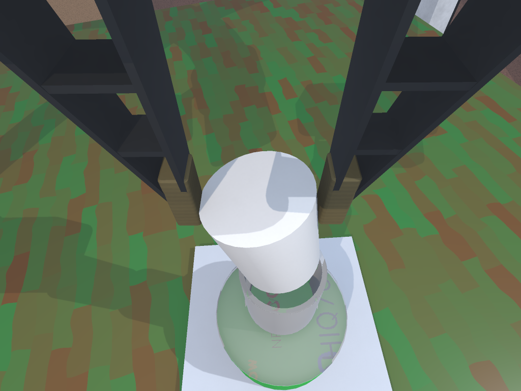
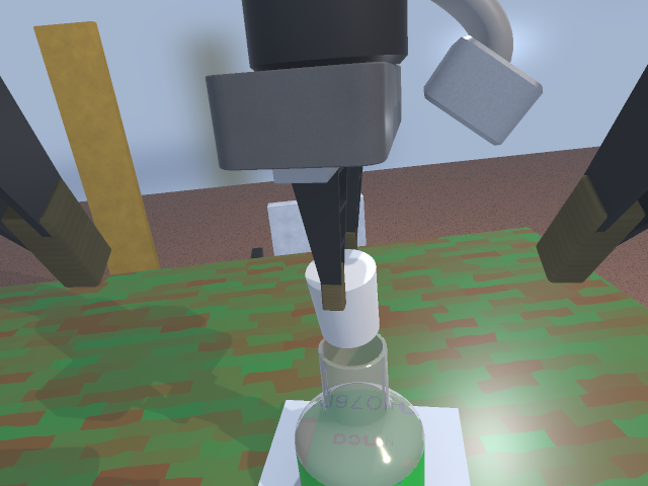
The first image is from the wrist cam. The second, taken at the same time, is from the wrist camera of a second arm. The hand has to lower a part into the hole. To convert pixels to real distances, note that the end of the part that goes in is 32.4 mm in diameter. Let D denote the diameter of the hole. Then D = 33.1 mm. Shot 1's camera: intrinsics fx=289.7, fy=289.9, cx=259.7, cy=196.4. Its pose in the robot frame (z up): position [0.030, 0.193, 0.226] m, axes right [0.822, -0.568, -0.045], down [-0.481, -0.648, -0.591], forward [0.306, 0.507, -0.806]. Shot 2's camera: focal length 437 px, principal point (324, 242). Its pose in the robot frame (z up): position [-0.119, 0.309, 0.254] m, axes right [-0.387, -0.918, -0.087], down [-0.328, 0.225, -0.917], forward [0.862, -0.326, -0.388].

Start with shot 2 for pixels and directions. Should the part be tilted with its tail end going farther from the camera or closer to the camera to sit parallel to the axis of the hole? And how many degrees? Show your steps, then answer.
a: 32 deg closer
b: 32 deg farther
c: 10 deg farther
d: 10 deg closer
If it were straight, the part would be seen about 56° from end-on
It's seen about 46° from end-on
Its tail end leans 56 - 46 = 10° closer to the camera, so its bottom points farther from the camera
Answer: c
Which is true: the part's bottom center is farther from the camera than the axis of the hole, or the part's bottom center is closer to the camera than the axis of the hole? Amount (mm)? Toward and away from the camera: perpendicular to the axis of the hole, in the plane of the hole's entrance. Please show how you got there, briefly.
Shot 2: bottom at (350, 326), hole at (352, 346)
Shot 1: bottom at (278, 253), hole at (282, 267)
Let g be the gap along the axis, d the offset away from shot 2's camera, and s the offset to the right in shot 2
s ≈ -0.2 mm
In shot 2 it looks 10.3 mm out along the axis: 0.8 g + 0.59 d = 10.3
In shot 1 it looks -1.6 mm across the axis (right is positive): 0.96 d + 0.28 s = -1.6
Solving: g = 14.1 mm, d = -1.6 mm
Answer: 1.6 mm closer
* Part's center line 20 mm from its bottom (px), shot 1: (268, 226)
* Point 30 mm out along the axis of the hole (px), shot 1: (284, 233)
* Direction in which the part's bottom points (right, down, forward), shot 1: [0.23, 0.61, 0.76]
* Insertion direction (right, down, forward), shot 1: [0.05, 0.59, 0.81]
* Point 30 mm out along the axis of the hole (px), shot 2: (348, 298)
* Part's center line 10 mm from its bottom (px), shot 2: (347, 312)
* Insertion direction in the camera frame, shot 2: [0.09, 0.92, 0.39]
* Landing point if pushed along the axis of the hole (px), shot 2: (351, 348)
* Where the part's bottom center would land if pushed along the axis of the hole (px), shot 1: (278, 268)
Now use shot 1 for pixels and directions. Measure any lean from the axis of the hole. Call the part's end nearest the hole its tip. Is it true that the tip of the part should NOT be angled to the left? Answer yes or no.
no
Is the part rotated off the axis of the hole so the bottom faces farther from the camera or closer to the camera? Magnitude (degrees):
1 deg closer
